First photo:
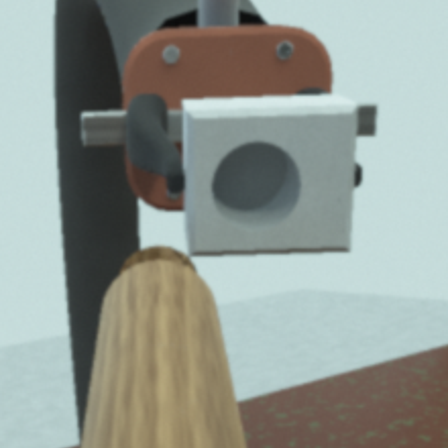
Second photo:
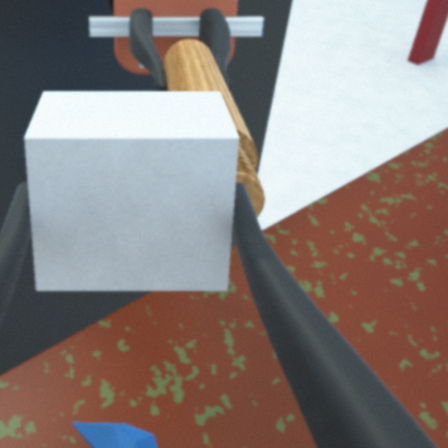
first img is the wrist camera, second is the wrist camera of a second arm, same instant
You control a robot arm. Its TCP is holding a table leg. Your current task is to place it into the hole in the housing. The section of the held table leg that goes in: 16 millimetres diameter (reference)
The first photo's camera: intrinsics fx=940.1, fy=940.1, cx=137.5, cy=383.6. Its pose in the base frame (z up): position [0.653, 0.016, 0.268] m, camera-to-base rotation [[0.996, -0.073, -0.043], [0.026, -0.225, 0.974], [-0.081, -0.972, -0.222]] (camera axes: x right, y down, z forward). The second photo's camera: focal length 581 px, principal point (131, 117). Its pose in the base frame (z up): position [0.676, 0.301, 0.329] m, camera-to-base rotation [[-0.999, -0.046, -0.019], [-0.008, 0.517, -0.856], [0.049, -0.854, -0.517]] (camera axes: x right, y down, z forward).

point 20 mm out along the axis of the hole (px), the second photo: (144, 121)
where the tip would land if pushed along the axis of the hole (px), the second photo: (240, 228)
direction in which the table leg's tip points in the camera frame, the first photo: [0.01, -0.37, 0.93]
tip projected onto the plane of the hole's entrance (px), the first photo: (158, 269)
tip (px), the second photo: (231, 202)
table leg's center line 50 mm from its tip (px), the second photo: (205, 119)
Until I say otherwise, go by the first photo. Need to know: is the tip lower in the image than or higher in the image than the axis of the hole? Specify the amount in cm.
lower, 1.67 cm
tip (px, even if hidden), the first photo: (158, 283)
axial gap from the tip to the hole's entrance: 1.08 cm
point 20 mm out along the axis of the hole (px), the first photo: (268, 207)
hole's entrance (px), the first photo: (256, 187)
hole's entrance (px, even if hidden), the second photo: (146, 160)
